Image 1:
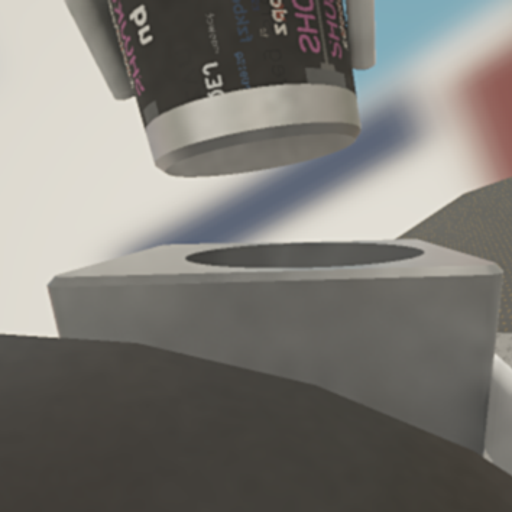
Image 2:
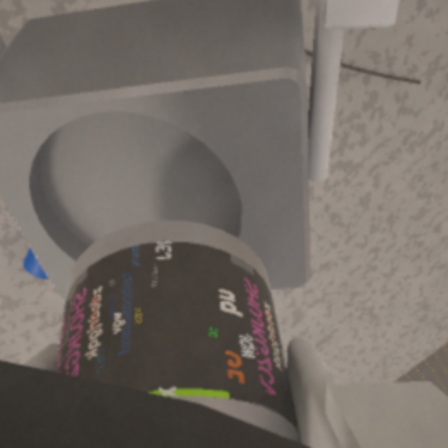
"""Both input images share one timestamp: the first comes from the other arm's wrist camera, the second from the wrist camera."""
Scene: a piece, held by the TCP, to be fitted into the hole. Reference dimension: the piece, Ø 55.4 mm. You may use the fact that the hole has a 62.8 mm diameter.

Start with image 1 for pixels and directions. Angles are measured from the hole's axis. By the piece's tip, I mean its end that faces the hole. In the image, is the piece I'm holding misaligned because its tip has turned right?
Yes
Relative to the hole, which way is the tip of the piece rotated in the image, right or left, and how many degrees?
Right, 9 degrees
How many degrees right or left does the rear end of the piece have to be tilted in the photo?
9° right.
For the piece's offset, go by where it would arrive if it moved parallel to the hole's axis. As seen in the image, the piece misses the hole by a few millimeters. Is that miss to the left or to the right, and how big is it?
To the left, 10.6 mm
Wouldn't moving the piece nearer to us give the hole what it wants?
Yes
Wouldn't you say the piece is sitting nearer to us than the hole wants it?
No
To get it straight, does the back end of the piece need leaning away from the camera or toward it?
Toward the camera
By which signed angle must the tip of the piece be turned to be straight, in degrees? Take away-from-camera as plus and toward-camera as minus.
+2°
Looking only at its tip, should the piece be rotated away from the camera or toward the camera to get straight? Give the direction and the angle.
Away from the camera, 2°
